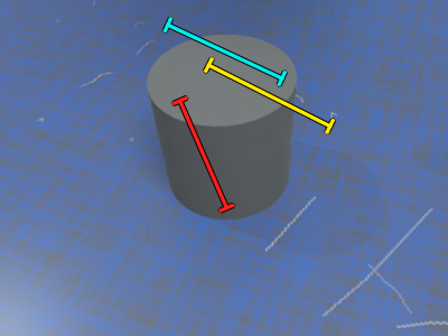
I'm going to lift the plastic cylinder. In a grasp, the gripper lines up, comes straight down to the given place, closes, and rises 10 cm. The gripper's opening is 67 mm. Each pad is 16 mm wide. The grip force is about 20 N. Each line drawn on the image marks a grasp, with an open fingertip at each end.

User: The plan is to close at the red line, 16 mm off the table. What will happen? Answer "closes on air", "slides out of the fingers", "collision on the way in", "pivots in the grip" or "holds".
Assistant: holds
